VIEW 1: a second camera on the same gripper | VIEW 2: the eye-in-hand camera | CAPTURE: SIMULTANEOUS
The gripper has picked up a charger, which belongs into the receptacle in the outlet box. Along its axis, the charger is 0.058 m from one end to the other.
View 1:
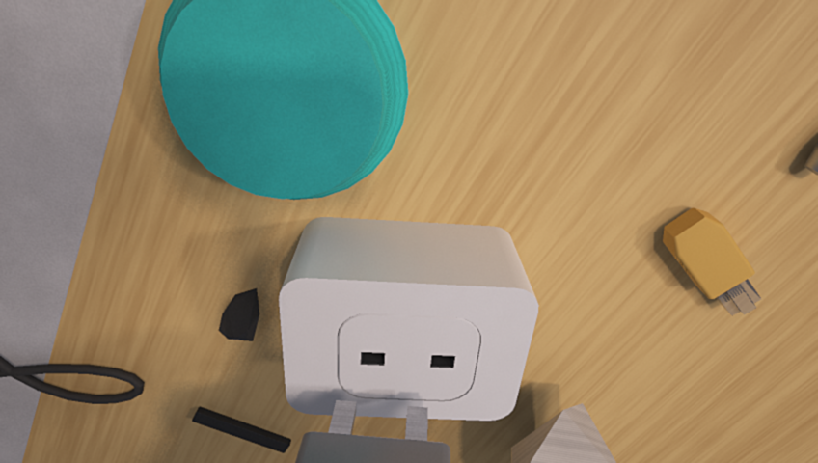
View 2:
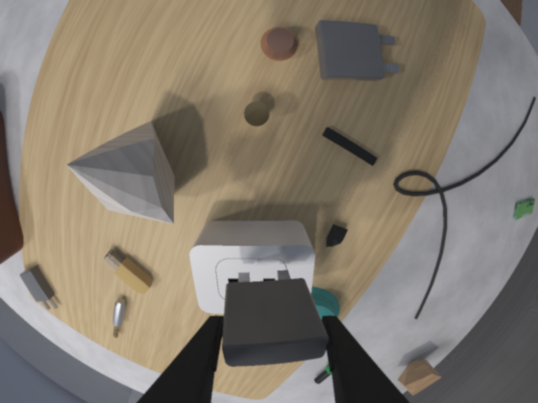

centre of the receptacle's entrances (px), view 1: x=407, y=360
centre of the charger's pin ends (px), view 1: x=381, y=407
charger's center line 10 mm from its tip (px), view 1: x=378, y=434
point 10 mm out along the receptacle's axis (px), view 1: x=408, y=384
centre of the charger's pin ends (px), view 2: x=263, y=273
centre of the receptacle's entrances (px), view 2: x=251, y=281
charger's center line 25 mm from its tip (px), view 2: x=267, y=302
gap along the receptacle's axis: 8.3 mm
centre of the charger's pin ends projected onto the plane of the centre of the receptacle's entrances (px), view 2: x=263, y=266
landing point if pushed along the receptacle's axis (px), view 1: x=382, y=386
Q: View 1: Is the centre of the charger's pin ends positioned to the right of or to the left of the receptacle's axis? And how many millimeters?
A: left, 7.8 mm
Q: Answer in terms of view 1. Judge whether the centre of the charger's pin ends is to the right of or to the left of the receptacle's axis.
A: left
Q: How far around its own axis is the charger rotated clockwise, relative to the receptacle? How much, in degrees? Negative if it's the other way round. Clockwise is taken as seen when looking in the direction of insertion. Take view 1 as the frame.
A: -0.7
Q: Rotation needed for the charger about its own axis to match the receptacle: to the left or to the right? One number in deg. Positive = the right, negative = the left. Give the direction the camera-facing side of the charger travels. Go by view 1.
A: +0.7
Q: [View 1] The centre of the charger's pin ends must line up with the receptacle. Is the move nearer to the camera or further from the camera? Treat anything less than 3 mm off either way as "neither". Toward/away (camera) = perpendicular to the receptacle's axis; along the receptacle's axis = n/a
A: nearer
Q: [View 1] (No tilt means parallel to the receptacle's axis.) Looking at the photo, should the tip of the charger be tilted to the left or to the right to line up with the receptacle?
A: To the left.
